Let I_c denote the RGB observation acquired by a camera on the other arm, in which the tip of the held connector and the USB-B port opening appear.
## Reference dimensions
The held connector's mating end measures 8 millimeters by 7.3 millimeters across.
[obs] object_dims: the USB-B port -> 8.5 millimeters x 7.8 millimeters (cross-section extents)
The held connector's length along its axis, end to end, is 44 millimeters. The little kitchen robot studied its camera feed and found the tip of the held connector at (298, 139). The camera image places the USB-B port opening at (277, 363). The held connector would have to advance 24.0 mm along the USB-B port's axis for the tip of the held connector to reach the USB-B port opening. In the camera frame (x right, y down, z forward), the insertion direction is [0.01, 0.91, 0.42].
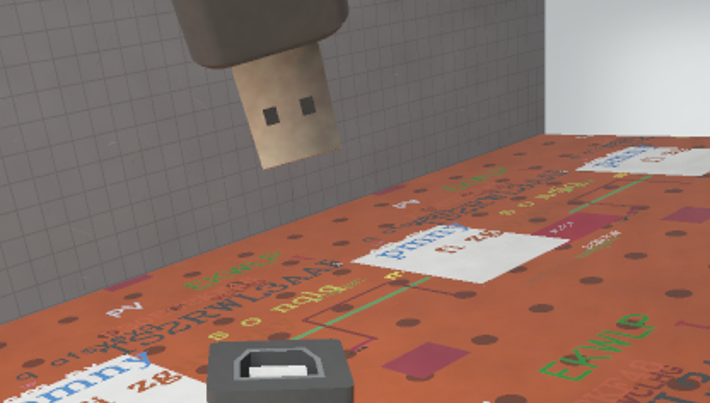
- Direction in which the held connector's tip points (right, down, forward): [0.24, 0.59, 0.77]
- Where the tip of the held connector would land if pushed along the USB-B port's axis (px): (299, 360)
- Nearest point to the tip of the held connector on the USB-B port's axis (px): (273, 140)
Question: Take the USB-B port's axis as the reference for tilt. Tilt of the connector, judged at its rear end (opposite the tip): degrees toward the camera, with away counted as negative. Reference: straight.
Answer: 28°
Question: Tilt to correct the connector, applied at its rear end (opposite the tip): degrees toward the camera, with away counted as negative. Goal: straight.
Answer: -28°
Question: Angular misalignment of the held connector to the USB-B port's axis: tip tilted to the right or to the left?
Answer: Right
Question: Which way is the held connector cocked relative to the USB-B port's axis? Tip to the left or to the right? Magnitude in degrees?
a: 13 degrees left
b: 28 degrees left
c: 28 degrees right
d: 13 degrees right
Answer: d
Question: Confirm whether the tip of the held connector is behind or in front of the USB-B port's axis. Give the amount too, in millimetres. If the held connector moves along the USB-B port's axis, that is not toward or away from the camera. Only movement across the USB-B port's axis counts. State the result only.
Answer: Behind, 1 mm
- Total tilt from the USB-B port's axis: 30 degrees
